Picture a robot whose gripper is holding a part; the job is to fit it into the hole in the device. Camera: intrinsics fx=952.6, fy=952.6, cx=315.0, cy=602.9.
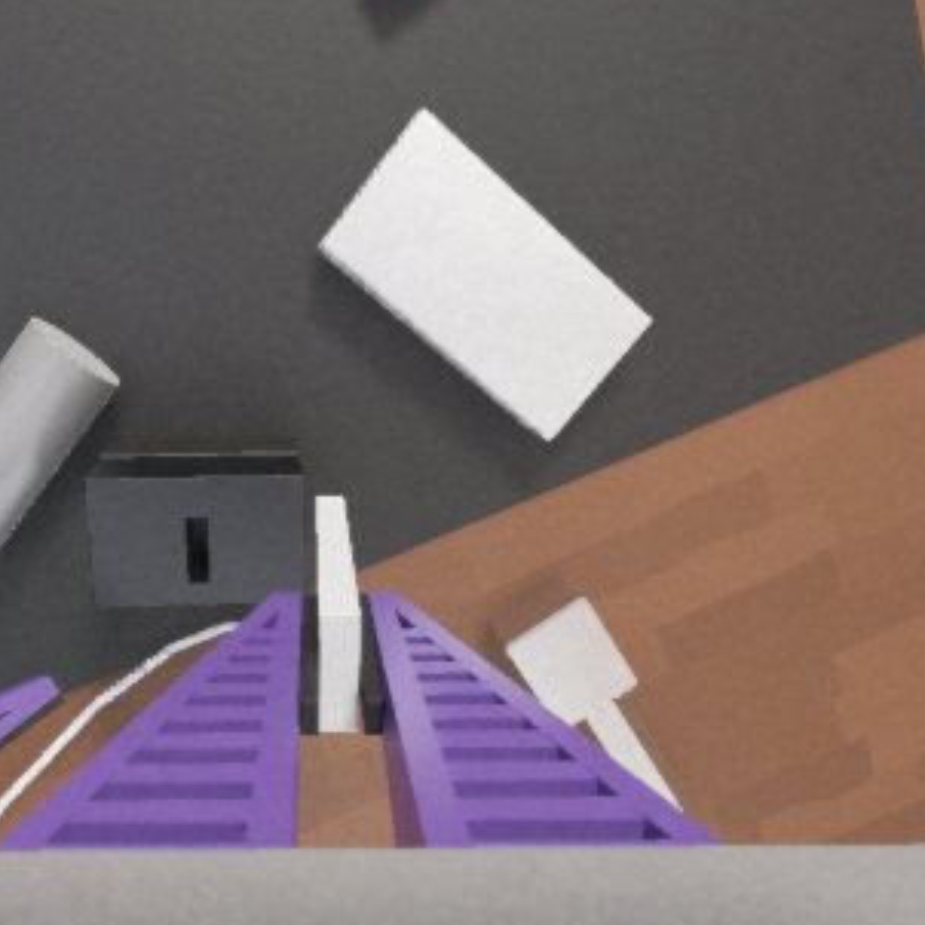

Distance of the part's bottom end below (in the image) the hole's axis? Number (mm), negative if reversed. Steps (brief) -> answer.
Tip at (330, 536), hole at (197, 551)
Gap along the axis ≈ 45.6 mm
Pushed straight in, it lands at (313, 485)
Its miss has a component of 63.4 px toward the top of the picture
Scale that way ≈ 4.21 px/mm
Offset = 63.4 / 4.21 = 15.1 mm
Final answer: -15.1
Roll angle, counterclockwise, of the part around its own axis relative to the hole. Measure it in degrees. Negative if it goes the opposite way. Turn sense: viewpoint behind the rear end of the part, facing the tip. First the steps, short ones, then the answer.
Across its tip, its midline runs from (317, 536) to (342, 536)
Matched to the hole, that would run from (317, 536) to (342, 536)
So it's rolled about 0°
Final answer: 0
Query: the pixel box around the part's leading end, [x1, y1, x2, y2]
[316, 495, 343, 576]
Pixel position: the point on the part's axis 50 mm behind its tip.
(336, 631)
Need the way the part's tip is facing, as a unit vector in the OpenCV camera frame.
[0.00, -0.32, 0.95]
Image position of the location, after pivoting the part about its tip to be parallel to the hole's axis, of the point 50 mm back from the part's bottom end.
(361, 631)
